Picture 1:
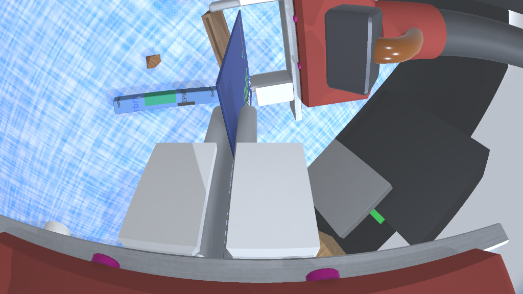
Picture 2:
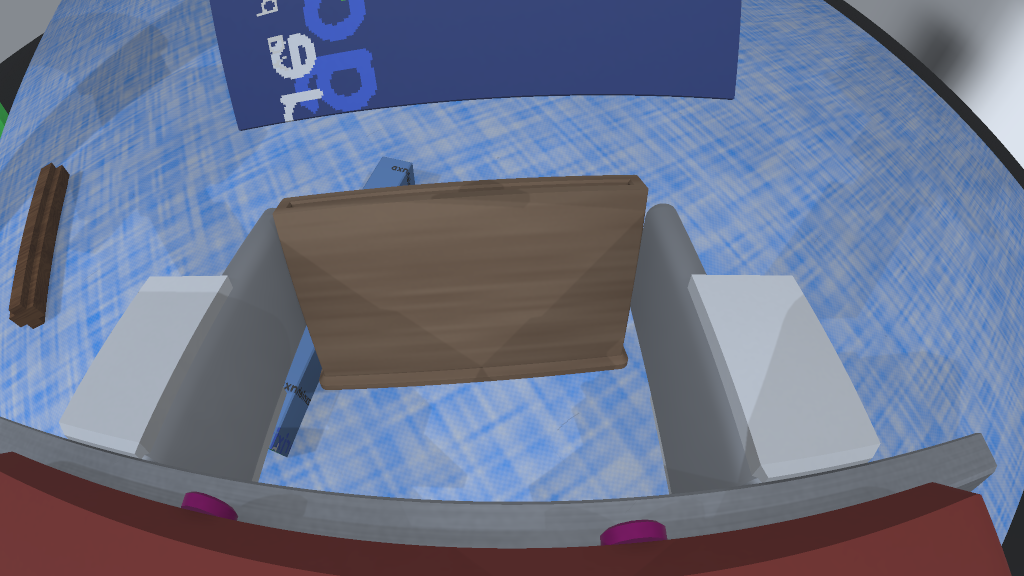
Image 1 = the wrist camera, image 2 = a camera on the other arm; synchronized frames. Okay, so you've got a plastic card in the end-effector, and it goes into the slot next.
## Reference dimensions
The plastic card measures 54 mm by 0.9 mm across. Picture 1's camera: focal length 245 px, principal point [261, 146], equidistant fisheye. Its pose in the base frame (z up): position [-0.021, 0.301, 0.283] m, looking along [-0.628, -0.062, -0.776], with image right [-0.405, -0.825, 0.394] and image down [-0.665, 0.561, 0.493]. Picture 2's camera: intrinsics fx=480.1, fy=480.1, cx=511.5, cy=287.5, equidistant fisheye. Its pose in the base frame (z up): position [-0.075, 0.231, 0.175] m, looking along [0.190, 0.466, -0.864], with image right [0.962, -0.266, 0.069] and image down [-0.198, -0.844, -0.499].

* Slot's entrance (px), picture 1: [219, 55]
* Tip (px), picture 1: [245, 53]
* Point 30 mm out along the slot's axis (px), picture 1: [211, 72]
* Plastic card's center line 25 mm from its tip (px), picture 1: [243, 72]
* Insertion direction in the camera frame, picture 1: [-0.01, -0.65, 0.76]
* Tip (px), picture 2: [469, 99]
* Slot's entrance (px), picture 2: [458, 189]
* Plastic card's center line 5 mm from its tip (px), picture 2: [464, 51]
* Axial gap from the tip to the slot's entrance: 0.0188 m
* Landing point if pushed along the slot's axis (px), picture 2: [477, 257]
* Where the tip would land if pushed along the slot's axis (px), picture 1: [247, 44]
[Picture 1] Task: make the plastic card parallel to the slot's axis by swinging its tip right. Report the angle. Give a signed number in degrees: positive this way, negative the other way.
1.5
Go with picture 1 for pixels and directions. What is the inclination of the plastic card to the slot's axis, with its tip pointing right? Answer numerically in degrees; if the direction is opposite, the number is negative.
-1.5
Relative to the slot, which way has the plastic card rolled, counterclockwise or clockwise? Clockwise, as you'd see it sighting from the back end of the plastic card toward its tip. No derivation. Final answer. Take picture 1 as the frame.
Clockwise
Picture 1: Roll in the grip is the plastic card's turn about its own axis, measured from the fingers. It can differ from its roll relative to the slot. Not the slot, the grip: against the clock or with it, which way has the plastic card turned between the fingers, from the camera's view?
against
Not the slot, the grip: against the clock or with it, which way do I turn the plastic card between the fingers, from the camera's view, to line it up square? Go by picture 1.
with
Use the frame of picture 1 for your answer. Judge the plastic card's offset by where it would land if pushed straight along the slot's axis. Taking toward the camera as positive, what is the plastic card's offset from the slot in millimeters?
12.7 mm
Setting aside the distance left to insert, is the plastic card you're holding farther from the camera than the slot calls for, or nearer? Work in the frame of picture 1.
Nearer
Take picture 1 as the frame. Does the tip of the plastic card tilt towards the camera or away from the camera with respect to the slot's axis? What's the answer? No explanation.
Towards
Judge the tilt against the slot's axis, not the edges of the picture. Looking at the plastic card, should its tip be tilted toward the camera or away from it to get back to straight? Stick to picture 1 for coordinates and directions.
away
